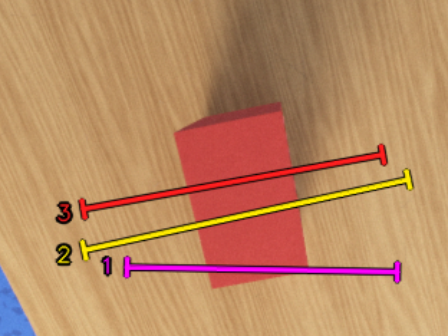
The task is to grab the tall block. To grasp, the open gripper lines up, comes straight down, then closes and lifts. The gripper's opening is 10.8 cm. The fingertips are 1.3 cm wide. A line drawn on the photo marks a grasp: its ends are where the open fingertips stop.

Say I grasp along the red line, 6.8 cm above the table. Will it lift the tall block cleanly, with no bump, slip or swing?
Yes.
